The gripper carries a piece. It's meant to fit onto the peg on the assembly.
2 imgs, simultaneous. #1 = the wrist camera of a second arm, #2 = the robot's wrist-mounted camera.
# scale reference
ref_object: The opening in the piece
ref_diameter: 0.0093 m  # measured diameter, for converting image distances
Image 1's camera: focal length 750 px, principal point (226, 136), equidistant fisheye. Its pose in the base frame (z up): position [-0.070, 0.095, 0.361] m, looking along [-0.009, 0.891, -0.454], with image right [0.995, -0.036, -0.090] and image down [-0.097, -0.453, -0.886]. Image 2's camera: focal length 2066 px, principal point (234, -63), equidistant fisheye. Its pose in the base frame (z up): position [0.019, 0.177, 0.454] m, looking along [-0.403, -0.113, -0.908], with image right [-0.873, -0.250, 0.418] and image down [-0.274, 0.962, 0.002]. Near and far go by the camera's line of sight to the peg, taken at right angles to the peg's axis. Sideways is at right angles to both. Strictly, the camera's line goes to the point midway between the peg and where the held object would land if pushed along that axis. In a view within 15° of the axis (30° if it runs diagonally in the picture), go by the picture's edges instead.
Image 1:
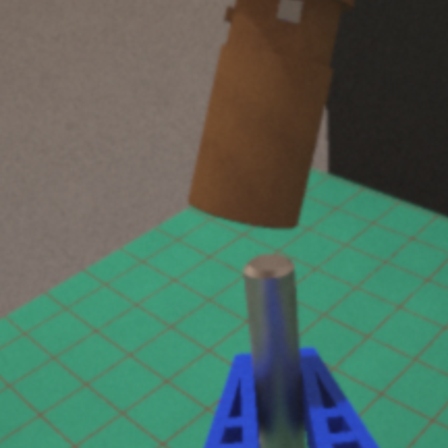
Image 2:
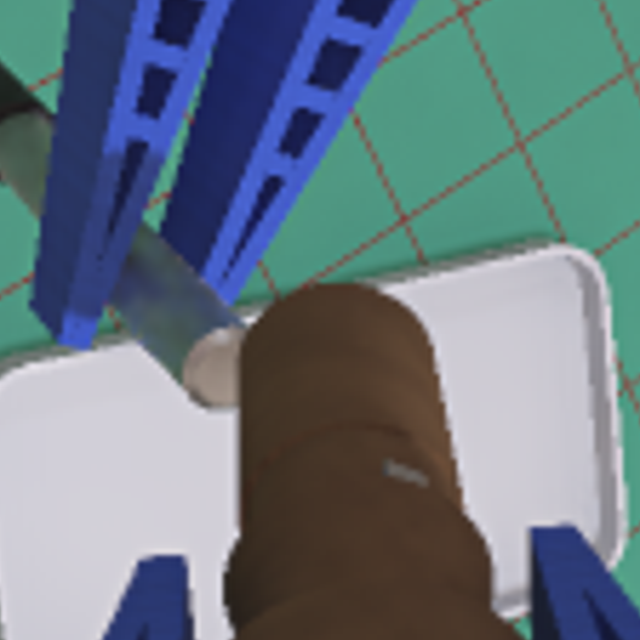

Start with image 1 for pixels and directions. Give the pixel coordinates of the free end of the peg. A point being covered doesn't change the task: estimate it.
(268, 261)
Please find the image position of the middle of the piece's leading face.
(242, 214)
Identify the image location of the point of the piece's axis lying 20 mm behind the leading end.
(271, 85)
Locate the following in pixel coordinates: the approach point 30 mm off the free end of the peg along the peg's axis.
(253, 83)
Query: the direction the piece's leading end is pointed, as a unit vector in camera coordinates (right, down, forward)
[-0.21, 0.97, 0.07]
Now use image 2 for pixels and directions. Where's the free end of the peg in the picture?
(230, 373)
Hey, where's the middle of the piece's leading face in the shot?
(335, 368)
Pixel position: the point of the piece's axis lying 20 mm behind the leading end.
(348, 488)
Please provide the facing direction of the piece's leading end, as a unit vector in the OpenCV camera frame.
[0.00, -0.28, 0.96]
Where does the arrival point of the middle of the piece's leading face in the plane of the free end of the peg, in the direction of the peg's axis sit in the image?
(286, 322)
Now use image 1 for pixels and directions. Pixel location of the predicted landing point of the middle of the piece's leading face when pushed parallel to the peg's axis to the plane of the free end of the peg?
(248, 279)
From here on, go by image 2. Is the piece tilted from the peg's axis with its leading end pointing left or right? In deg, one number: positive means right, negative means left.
18
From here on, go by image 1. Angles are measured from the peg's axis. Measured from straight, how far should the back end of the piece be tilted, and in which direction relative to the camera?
12°, toward the camera
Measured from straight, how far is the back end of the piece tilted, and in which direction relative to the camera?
12°, away from the camera
